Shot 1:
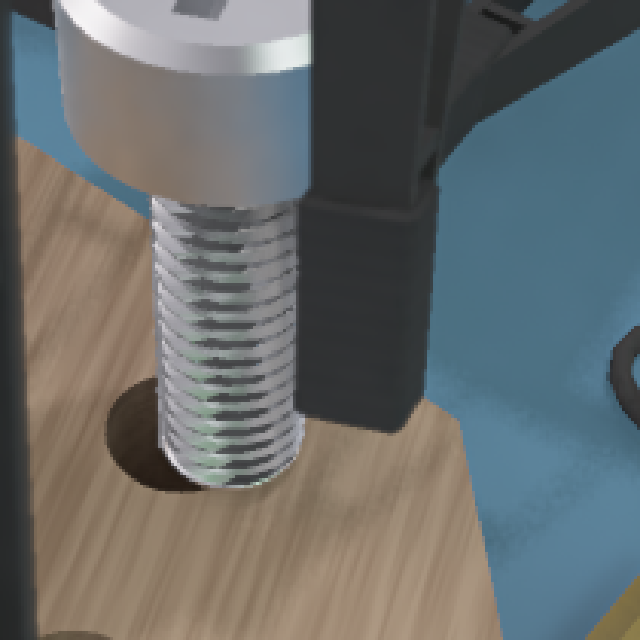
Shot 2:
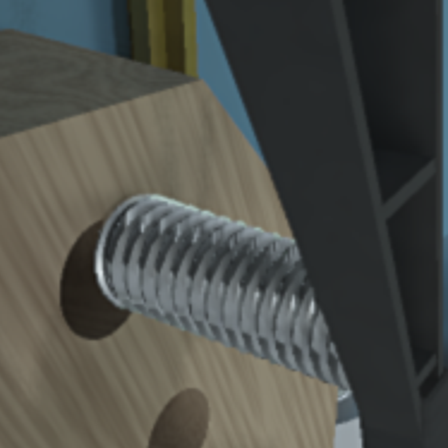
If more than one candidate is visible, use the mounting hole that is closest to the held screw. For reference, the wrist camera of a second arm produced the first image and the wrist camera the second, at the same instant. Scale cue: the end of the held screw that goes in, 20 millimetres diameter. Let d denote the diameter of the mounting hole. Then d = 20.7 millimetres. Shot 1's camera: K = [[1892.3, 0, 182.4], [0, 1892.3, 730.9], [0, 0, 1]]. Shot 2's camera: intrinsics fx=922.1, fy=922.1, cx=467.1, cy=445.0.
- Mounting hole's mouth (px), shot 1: [179, 432]
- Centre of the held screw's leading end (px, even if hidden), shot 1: [231, 439]
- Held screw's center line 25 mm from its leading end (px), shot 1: [231, 305]
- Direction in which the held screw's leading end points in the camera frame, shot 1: [0.02, 0.55, 0.84]
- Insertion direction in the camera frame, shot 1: [-0.02, 0.48, 0.87]
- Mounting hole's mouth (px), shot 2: [105, 279]
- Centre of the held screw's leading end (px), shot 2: [135, 250]
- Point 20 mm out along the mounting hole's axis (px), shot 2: [208, 314]
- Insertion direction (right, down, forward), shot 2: [-0.92, -0.32, 0.24]
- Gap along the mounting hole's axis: 0.09 cm
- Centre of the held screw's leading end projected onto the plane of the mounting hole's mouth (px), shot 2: [130, 248]
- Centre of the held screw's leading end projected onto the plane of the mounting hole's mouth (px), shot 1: [231, 443]
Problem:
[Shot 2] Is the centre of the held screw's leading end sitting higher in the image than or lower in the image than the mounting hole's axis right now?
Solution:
Higher
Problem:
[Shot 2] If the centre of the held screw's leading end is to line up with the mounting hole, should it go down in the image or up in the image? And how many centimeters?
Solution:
0.63 cm down
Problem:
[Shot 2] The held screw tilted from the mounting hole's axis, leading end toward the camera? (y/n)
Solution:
No
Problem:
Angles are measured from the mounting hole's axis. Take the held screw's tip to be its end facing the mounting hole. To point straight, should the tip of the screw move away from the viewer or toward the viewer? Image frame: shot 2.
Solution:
toward
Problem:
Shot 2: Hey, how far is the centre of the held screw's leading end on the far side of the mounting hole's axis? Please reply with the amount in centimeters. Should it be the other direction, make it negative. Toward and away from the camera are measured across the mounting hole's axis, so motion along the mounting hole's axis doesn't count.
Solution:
0.41
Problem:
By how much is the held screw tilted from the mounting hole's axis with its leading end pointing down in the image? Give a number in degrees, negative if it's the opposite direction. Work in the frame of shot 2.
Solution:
-1
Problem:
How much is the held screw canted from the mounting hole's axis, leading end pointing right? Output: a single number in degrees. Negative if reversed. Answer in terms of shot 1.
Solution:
3
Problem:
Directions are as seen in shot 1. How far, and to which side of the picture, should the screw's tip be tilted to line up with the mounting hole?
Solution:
3° to the left
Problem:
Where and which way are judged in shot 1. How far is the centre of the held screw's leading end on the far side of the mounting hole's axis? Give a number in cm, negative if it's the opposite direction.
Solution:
-0.15
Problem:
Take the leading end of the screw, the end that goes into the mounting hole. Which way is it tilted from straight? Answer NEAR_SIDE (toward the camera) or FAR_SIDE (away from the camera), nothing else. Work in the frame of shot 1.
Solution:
NEAR_SIDE
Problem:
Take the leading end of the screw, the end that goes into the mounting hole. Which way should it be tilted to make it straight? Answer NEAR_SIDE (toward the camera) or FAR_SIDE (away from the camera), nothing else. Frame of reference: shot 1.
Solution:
FAR_SIDE
